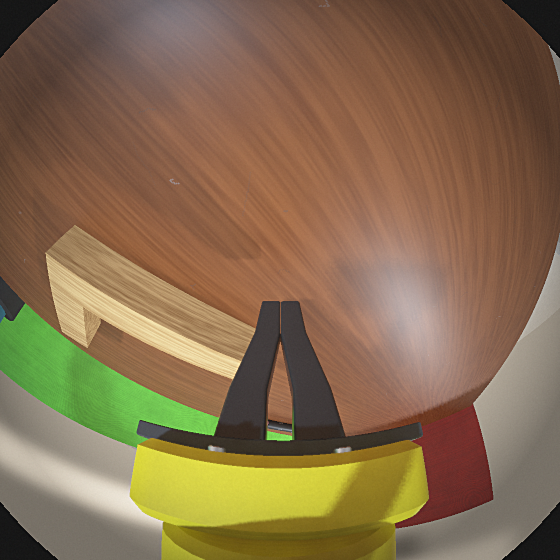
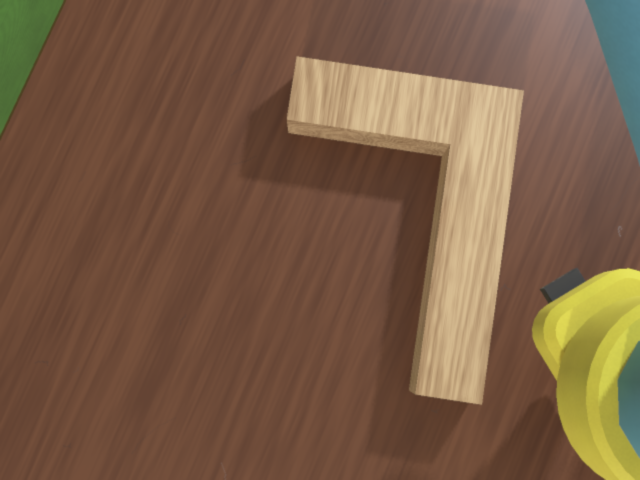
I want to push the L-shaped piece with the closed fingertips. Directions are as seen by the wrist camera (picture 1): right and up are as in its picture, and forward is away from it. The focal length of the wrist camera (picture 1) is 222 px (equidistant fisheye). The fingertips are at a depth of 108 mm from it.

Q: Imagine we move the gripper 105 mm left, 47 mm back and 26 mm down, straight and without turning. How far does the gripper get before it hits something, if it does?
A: All the way

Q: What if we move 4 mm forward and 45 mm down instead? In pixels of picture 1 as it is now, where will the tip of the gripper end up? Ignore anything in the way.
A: (280, 386)

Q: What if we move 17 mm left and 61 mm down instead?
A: (250, 414)
